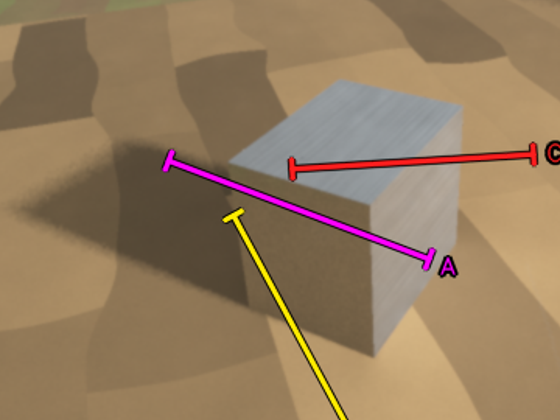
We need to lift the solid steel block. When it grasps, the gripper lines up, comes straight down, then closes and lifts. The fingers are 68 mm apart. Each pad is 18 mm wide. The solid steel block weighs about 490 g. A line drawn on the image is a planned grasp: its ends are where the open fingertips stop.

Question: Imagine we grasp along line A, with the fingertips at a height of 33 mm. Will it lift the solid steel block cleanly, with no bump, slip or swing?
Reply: Yes.
